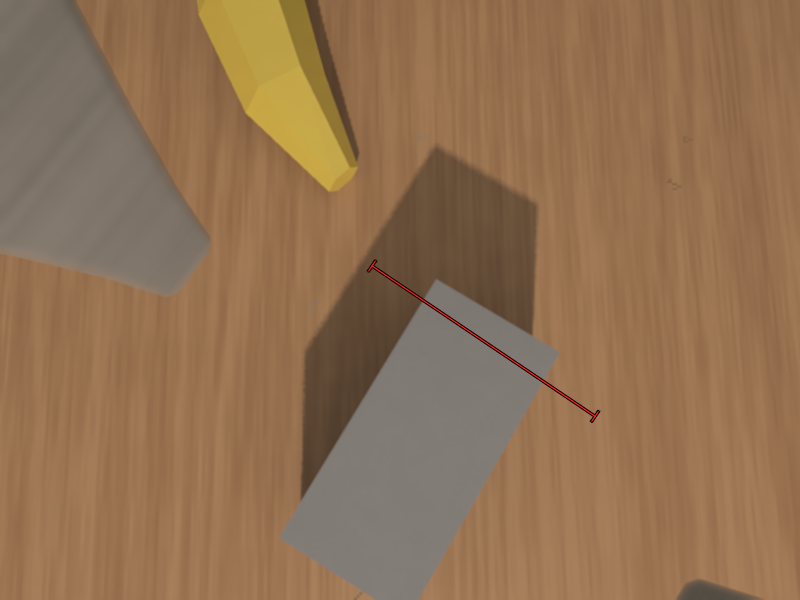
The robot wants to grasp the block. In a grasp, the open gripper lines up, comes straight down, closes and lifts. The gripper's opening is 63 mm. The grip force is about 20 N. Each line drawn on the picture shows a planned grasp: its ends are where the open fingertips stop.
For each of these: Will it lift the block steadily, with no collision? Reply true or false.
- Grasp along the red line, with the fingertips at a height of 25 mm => true
